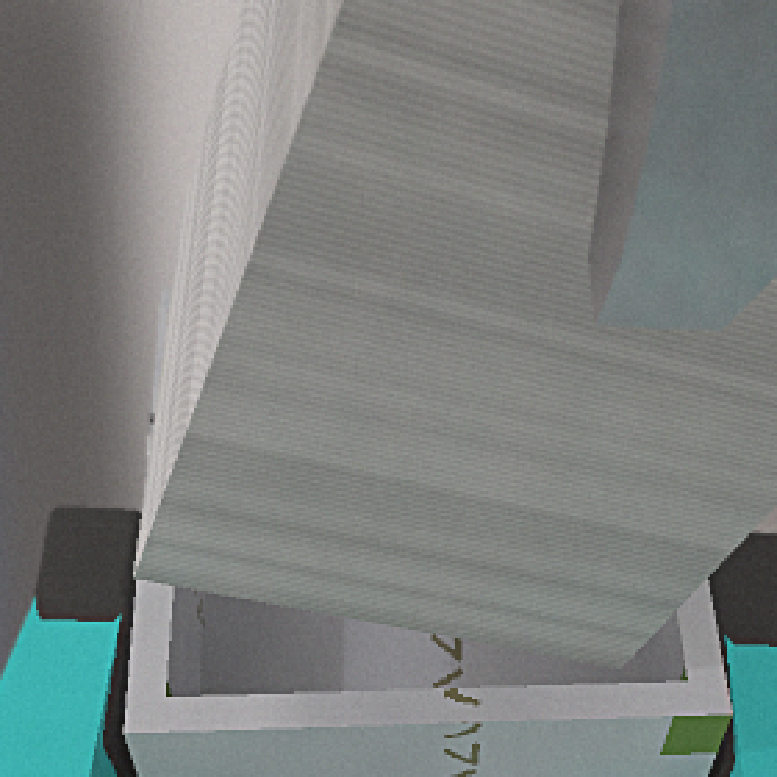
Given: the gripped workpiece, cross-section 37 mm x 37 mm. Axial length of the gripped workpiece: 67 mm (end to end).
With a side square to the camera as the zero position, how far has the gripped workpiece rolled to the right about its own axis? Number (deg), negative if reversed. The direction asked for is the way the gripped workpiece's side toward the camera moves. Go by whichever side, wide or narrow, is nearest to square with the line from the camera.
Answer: 21
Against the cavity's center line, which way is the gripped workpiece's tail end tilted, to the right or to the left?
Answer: Right
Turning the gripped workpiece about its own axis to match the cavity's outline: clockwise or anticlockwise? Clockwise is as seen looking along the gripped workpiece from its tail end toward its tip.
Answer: Anticlockwise
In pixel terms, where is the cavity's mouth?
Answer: (419, 480)
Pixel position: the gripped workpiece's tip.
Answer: (388, 433)
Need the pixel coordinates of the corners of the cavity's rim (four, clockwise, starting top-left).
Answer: (192, 310), (626, 302), (688, 681), (166, 696)
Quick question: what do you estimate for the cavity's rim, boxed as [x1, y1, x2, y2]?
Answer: [166, 302, 688, 696]
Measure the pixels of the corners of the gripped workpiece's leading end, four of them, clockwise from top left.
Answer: (189, 222), (574, 323), (604, 662), (144, 576)
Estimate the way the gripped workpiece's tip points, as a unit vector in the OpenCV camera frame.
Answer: [-0.35, 0.53, 0.77]
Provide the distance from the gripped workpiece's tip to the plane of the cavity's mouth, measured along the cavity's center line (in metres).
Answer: 0.0061 m
